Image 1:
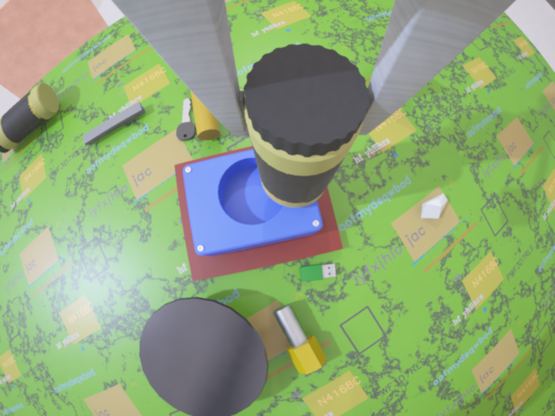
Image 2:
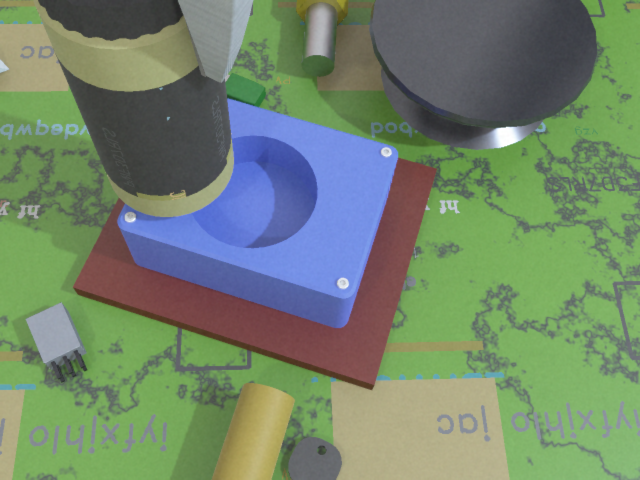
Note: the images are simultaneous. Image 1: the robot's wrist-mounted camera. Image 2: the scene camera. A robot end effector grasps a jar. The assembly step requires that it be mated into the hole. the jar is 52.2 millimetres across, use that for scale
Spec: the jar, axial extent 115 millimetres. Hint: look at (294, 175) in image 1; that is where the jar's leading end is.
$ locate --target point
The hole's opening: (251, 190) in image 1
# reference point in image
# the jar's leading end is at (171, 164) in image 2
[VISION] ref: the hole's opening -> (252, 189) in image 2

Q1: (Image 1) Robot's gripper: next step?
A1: Move the jar 34.1 mm left and 6.9 mm toward the camera. Then guide it straight in.
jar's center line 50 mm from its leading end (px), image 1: (298, 150)
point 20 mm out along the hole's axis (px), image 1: (249, 183)
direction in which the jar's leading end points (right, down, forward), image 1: [0.01, 0.18, 0.98]
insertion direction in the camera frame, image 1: [0.01, 0.18, 0.98]
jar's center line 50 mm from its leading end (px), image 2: (152, 89)
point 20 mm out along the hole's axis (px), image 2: (250, 164)
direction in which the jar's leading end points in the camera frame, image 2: [-0.04, 0.44, 0.90]
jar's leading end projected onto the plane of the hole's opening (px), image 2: (173, 172)
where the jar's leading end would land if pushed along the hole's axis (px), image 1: (294, 177)
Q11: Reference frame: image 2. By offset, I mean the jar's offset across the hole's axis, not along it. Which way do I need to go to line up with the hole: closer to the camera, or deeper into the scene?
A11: Closer to the camera.
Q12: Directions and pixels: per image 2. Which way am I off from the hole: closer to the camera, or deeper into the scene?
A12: Deeper into the scene.
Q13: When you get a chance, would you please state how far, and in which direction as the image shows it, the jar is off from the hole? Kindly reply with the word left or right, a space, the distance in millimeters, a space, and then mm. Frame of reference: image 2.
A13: left 31.6 mm
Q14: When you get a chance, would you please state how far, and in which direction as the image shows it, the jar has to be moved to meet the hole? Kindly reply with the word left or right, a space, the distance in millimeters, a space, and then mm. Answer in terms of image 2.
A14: right 31.6 mm
